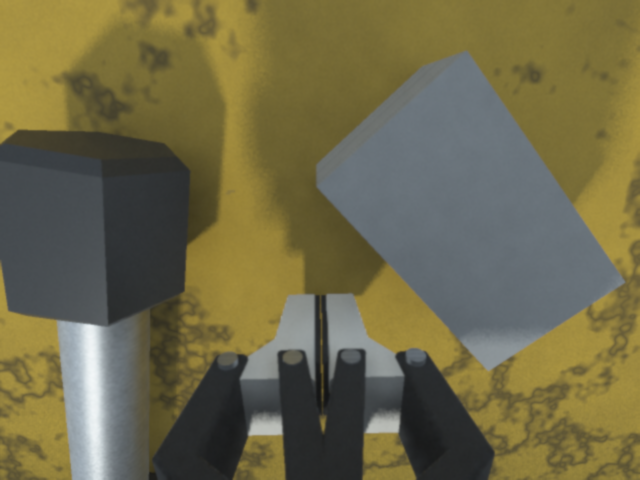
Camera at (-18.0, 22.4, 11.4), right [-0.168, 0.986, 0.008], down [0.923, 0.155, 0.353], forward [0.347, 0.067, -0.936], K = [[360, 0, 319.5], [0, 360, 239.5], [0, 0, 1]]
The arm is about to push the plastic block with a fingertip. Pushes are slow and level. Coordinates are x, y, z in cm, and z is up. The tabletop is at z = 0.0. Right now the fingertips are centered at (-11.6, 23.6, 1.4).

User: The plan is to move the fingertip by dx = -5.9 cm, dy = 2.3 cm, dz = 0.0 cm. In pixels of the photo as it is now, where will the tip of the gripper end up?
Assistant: (442, 148)

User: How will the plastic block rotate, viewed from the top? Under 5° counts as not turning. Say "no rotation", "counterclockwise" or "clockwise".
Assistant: clockwise

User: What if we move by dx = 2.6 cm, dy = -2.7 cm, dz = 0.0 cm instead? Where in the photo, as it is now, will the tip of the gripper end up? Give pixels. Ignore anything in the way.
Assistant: (232, 371)

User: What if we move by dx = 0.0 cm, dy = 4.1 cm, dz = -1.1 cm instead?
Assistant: (433, 318)

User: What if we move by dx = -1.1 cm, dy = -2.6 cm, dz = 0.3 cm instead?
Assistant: (243, 281)

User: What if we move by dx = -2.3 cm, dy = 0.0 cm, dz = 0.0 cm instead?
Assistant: (334, 253)

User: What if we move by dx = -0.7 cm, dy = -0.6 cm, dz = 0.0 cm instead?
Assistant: (305, 296)
